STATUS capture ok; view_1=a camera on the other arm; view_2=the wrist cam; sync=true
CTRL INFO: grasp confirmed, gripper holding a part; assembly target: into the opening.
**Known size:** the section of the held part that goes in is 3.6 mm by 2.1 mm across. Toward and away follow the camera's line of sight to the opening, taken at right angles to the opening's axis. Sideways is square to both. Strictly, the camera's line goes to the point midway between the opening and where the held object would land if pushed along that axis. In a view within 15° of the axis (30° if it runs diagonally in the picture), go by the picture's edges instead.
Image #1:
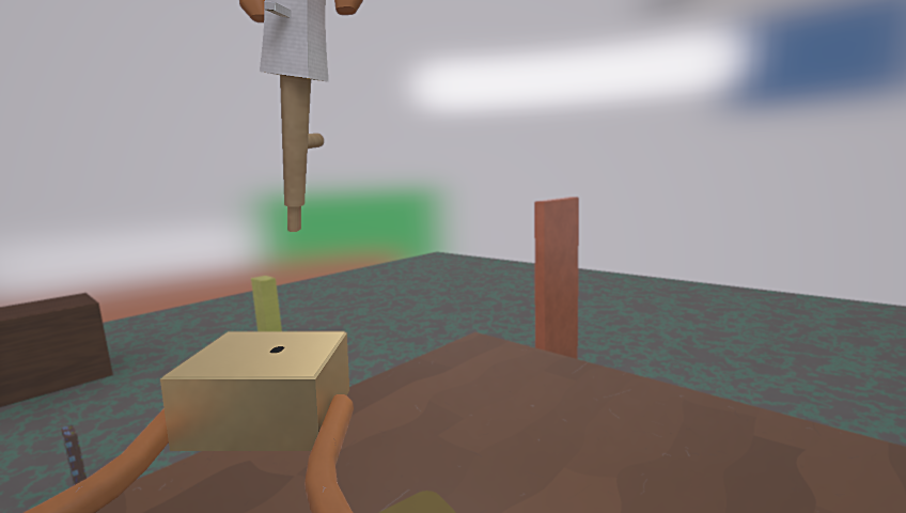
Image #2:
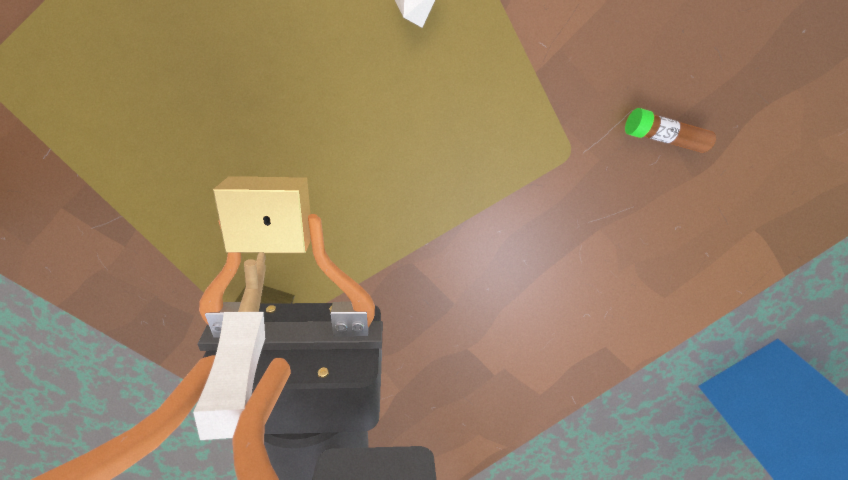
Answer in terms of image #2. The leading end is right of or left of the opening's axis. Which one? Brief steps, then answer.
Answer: Leading end at (261, 256), opening at (266, 220)
Gap along the axis ≈ 27.3 mm
Pushed straight in, it lands at (283, 222)
Its miss has a component of 15.8 px right
Scale that way ≈ 2.7 px/mm
Offset = 15.8 / 2.7 = 5.9 mm
Final answer: Right
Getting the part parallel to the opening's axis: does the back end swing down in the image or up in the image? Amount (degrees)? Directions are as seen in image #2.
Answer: Up, 8°
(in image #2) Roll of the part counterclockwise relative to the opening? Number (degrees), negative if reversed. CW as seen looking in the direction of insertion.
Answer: -6
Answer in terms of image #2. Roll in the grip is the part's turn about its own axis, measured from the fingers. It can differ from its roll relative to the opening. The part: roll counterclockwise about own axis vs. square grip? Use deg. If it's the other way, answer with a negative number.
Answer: -8
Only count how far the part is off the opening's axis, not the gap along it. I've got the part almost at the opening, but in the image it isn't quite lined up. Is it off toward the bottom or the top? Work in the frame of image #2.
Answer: bottom
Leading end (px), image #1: (294, 229)
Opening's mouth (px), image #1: (277, 349)
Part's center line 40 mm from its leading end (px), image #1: (296, 22)
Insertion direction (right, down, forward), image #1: [0.00, 0.98, 0.19]
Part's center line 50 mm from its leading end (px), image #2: (230, 389)
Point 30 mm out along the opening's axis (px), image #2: (239, 259)
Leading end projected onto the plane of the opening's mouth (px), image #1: (302, 350)
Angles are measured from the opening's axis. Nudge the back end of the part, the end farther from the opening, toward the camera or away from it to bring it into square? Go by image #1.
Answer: Away from it
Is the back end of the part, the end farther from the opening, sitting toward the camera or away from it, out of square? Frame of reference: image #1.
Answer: Toward the camera
